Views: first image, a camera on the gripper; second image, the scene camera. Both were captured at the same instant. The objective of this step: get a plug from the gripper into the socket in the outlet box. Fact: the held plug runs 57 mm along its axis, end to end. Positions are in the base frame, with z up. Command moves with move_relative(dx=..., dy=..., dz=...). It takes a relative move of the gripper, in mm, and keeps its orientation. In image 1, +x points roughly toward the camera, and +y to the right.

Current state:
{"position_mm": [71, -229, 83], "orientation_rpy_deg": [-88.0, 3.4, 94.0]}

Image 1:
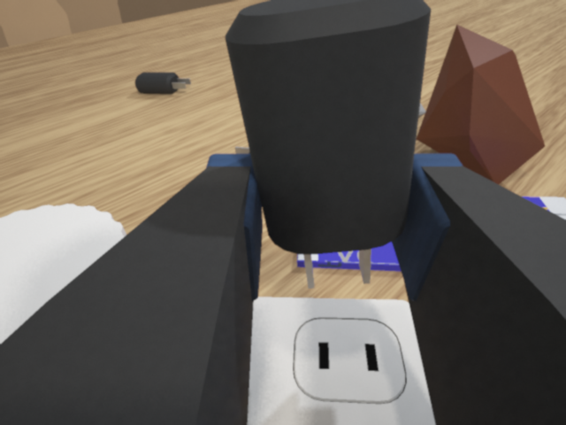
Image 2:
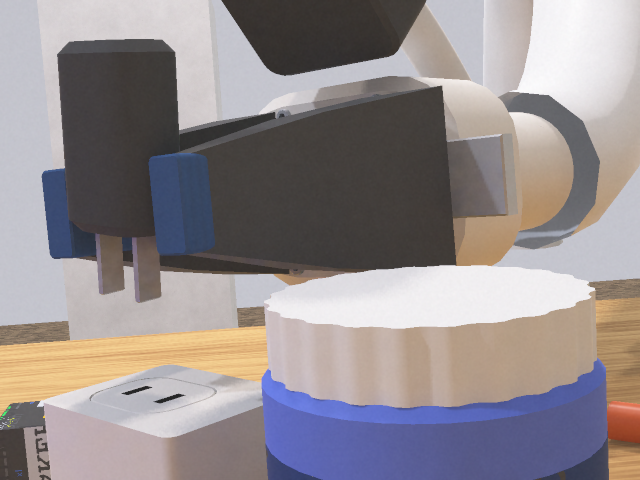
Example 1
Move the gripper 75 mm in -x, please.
move_relative(dx=-75, dy=0, dz=0)
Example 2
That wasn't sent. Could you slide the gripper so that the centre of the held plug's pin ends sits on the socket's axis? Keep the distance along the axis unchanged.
move_relative(dx=6, dy=3, dz=0)
